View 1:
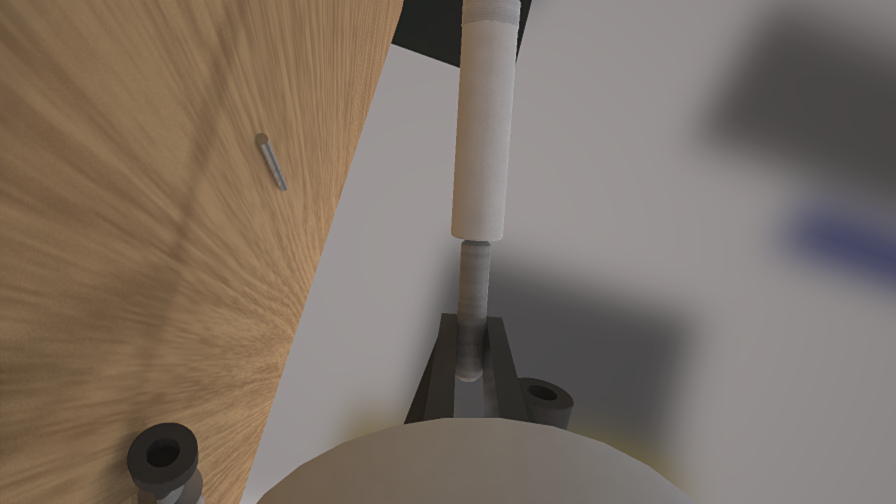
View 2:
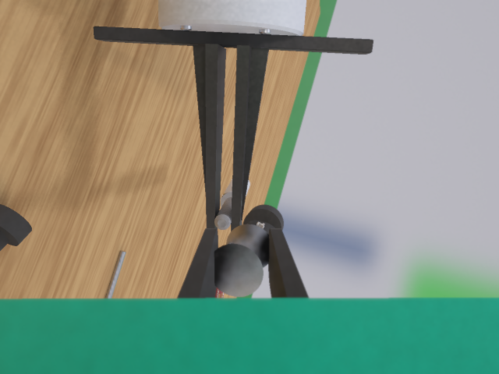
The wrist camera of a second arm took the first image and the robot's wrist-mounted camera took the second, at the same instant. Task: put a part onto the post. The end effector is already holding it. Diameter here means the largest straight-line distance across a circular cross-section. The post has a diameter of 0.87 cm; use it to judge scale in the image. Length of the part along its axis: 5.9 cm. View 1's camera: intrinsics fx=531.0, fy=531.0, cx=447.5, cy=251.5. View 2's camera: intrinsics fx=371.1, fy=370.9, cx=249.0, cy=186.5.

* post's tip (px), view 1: (467, 378)
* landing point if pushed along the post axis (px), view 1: (542, 387)

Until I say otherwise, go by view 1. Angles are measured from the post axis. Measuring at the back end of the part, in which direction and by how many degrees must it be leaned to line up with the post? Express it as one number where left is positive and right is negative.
-9°

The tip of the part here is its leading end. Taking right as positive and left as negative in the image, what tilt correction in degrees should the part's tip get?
-9°
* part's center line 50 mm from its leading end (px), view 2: (241, 261)
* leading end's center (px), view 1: (542, 392)
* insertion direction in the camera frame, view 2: [0.06, -0.20, 0.98]
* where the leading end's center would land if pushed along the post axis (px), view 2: (265, 221)
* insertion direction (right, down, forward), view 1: [0.05, -0.98, -0.18]
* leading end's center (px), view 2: (265, 222)
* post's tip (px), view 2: (222, 223)
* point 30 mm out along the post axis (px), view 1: (461, 468)
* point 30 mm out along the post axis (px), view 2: (212, 243)
